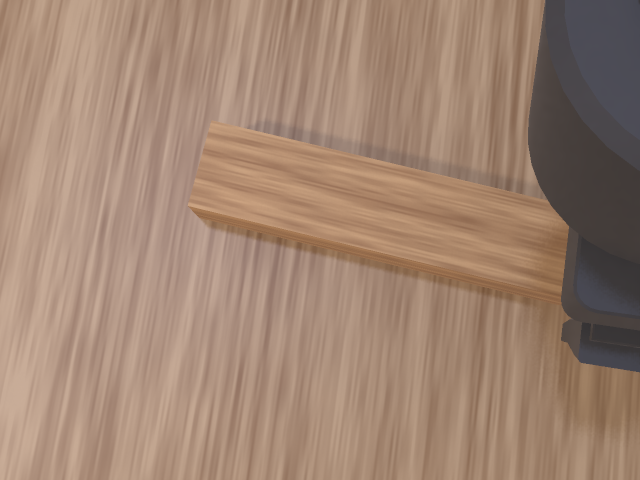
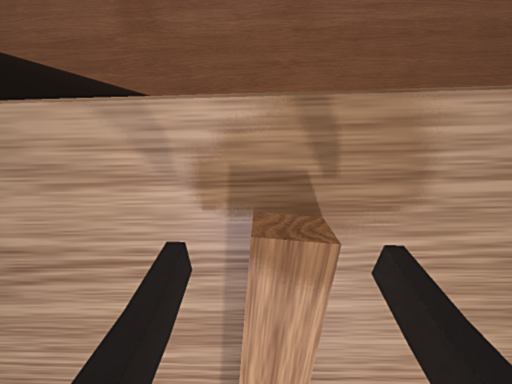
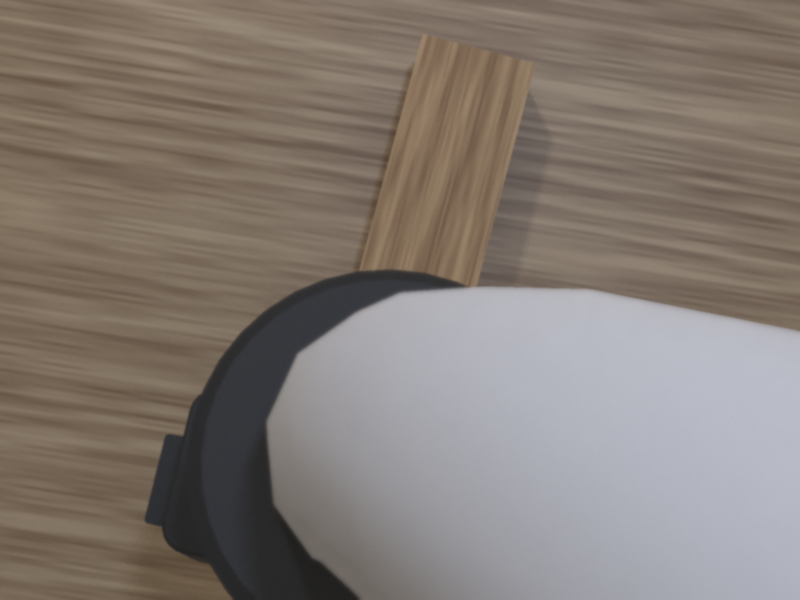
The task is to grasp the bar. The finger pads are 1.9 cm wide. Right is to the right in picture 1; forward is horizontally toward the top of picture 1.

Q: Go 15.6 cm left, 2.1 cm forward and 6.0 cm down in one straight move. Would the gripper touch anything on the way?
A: Yes
